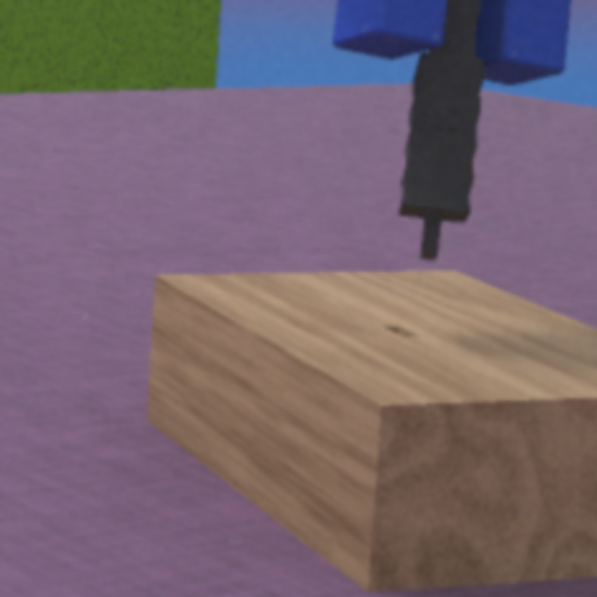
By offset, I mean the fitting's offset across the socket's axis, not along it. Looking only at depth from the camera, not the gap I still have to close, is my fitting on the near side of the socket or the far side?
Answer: It's on the near side.
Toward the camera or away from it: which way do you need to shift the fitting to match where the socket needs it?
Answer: Away
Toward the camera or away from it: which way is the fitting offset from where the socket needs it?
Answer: Toward
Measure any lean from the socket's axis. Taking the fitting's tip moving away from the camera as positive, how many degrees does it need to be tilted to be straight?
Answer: 17°
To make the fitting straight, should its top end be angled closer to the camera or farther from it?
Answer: It should be angled closer to the camera.
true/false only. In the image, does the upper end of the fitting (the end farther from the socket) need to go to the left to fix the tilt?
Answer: true
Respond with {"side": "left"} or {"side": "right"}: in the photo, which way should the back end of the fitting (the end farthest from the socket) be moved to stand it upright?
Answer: {"side": "left"}
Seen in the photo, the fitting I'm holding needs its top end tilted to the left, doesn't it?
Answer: Yes
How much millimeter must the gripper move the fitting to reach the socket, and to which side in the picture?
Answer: 3.0 mm to the left
